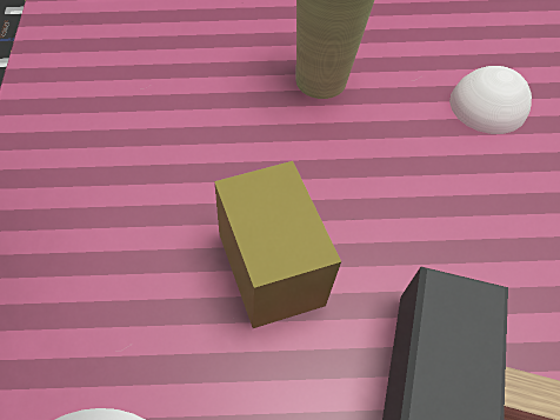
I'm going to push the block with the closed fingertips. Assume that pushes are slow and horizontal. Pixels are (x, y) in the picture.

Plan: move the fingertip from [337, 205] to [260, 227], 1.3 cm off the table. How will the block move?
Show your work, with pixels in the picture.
In the picture, it goes mostly left.
The center of mass is at [272, 246]. Projected to the push's height, it's at [271, 259].
The push's line passes above the center of mass.
Pushing left, above the center of mass, turns it counterclockwise.
Answer: It slides, and turns counterclockwise by about 45° (seen from above).
